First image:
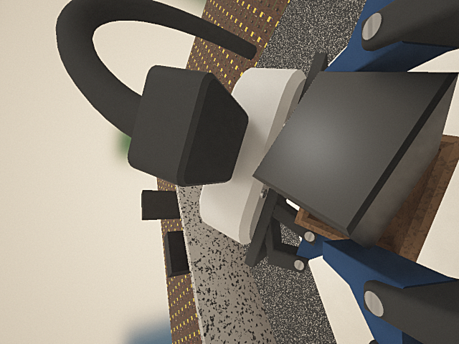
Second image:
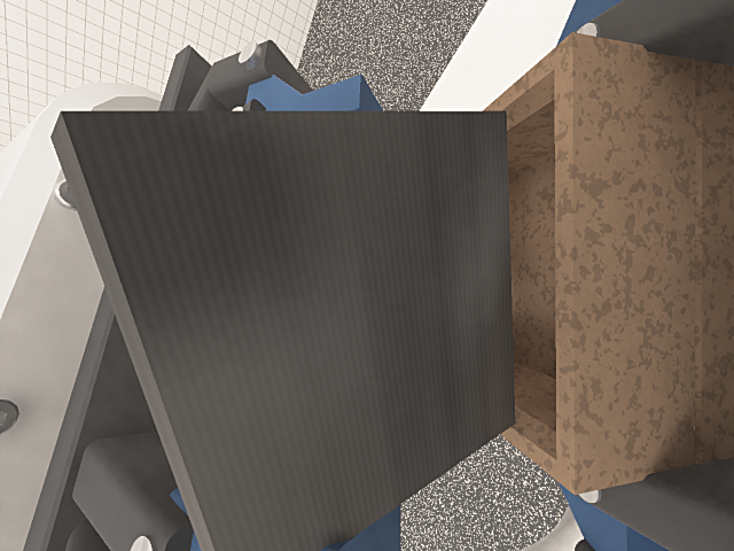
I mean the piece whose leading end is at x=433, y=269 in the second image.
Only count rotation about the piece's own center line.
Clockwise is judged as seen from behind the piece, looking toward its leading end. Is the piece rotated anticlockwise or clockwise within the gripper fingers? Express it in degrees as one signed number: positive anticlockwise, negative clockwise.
-25
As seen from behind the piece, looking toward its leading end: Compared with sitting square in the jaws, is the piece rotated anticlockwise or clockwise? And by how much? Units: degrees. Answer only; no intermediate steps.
clockwise, 25 degrees
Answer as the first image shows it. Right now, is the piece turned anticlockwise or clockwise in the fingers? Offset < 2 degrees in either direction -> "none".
clockwise
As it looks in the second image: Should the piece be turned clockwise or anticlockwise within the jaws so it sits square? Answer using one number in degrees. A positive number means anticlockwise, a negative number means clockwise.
25
